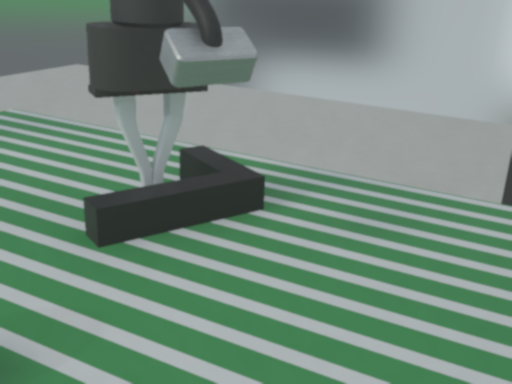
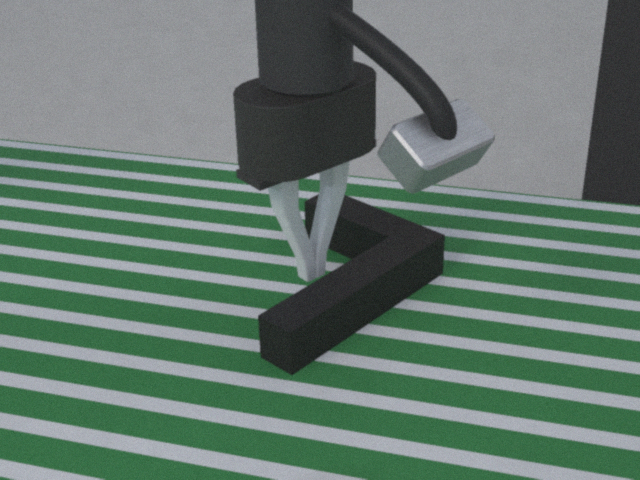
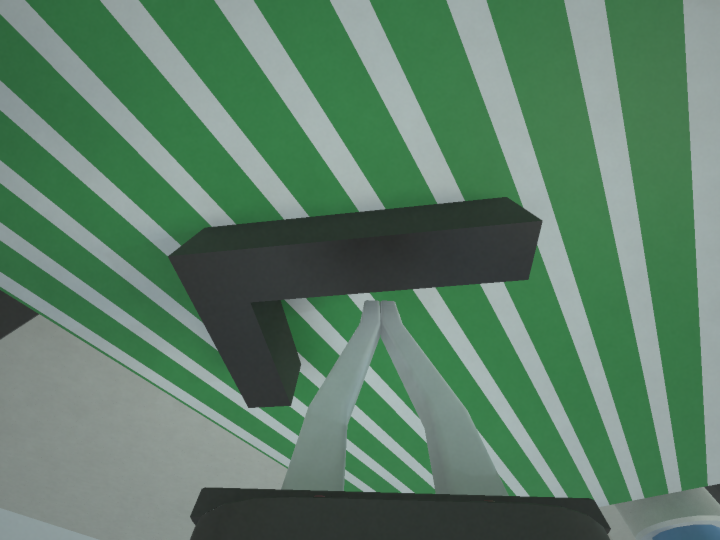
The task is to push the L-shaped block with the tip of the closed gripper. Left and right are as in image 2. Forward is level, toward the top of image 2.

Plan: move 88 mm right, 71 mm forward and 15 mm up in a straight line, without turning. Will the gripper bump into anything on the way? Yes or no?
Yes
